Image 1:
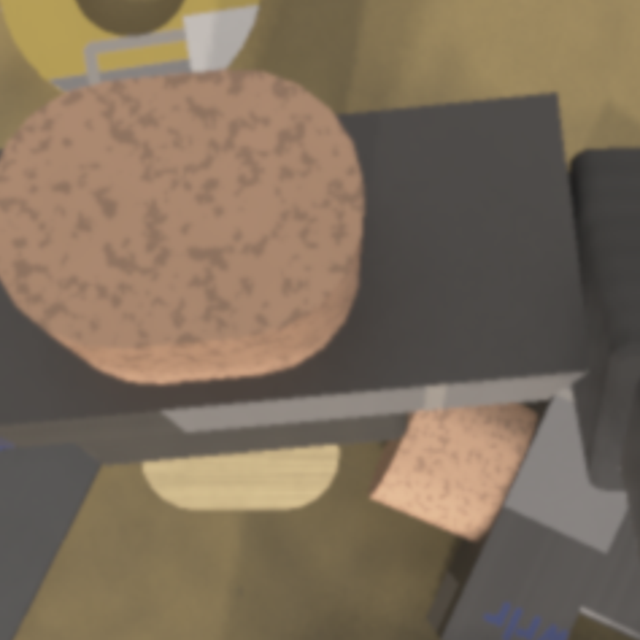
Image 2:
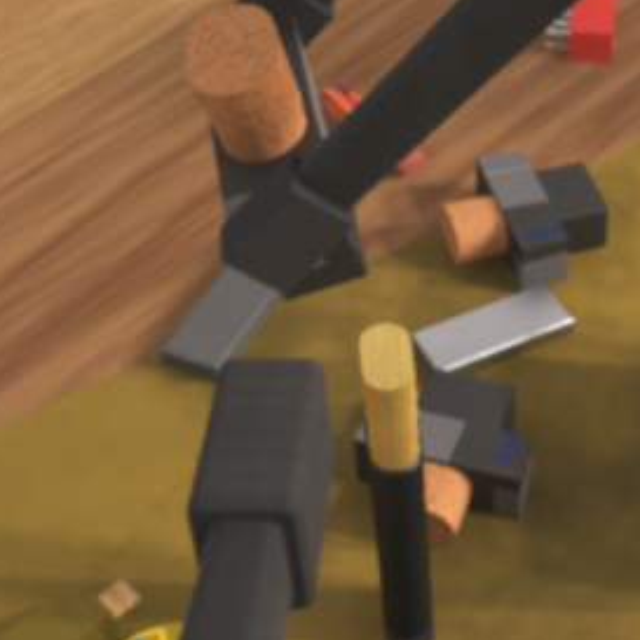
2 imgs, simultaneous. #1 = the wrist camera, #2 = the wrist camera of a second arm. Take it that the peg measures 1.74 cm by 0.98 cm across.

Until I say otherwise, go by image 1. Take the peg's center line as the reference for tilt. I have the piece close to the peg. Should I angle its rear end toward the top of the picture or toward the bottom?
Bottom
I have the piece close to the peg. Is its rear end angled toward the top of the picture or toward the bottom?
Top
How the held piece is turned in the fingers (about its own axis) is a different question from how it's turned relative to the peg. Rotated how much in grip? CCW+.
+4°
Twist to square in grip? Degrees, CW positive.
+4°
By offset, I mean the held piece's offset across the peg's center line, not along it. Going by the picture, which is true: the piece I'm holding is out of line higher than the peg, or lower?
higher
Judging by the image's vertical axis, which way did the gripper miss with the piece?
Up
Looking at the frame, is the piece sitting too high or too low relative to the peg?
Too high
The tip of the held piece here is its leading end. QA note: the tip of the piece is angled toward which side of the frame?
Right
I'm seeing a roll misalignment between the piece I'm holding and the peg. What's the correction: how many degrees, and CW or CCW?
5° CW
